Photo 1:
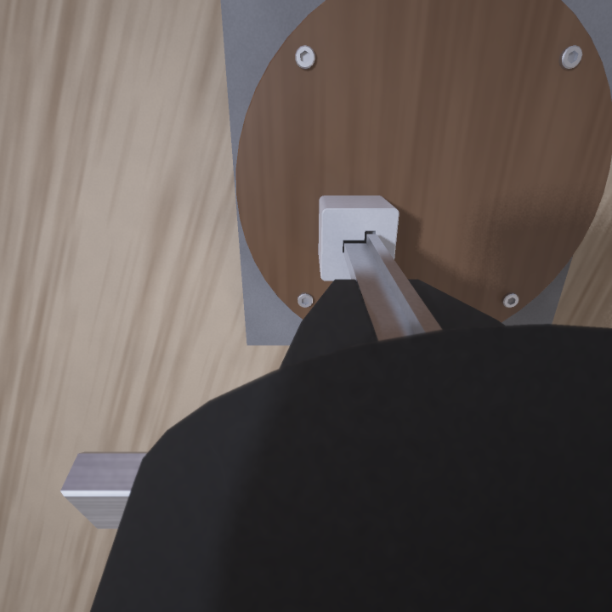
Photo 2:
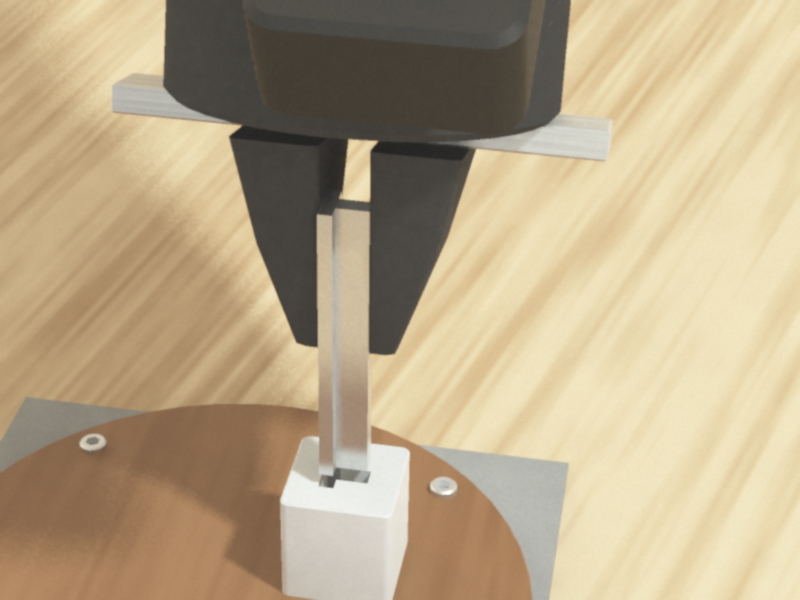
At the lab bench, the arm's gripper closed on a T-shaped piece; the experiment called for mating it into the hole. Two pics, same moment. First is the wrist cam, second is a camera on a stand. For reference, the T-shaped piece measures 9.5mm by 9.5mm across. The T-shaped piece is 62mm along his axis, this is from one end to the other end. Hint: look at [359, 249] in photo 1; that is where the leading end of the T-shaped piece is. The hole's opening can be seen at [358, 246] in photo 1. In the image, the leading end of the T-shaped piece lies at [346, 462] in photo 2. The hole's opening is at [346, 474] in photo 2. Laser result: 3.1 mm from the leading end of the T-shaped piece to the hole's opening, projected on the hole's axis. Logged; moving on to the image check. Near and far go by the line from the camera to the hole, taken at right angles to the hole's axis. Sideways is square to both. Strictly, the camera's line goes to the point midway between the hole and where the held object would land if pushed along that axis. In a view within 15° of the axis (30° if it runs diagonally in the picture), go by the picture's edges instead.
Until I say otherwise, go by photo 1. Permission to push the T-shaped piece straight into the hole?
Yes. It's lined up and straight, so push it straight in.
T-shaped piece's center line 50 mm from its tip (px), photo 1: [394, 325]
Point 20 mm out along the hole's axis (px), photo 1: [368, 267]
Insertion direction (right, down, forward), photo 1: [0.00, -0.42, 0.91]
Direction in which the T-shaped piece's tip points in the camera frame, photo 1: [0.00, -0.42, 0.91]
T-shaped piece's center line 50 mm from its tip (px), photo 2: [346, 259]
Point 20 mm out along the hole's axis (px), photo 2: [346, 397]
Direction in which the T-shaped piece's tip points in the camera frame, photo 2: [-0.02, 0.83, 0.55]
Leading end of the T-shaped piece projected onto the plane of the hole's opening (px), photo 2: [346, 474]
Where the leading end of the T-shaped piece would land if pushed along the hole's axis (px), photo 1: [358, 246]
